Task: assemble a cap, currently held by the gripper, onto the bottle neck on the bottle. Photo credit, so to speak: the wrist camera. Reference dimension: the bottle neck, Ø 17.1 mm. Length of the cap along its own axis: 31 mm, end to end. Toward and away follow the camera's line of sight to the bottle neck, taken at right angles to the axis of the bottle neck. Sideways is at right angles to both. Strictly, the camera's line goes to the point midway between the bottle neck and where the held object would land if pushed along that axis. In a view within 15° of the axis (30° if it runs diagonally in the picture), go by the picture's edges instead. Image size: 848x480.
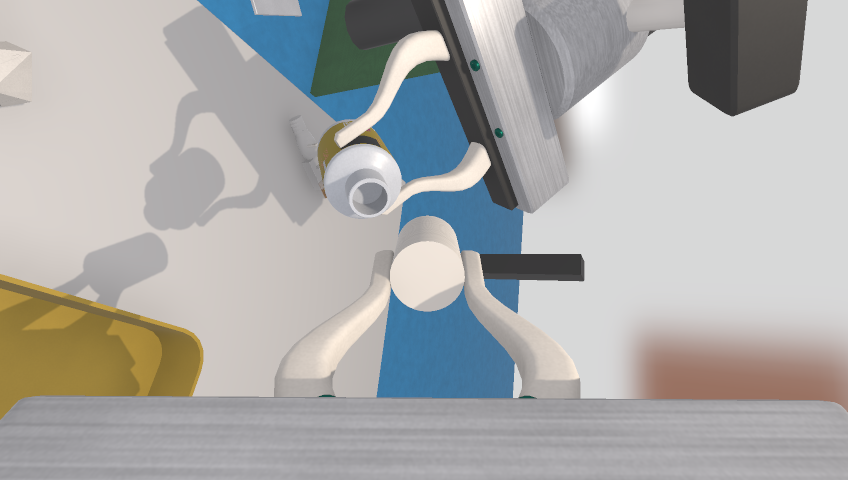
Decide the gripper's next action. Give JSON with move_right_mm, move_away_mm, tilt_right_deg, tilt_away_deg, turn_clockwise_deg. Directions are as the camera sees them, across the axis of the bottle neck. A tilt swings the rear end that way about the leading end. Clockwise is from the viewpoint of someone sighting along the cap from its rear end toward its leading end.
{"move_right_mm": -11.4, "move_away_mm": -10.1, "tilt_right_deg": 9, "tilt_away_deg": 19, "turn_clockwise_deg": 0}
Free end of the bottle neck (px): [370, 198]
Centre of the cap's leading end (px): [427, 244]
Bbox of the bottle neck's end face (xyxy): [348, 178, 391, 218]
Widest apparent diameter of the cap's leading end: 60 px
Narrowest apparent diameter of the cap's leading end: 57 px
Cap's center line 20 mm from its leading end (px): [427, 263]
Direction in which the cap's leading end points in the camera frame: [0.01, -0.28, 0.96]
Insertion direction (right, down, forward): [-0.27, -0.48, 0.84]
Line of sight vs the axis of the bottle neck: 25°
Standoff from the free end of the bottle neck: 0.0323 m
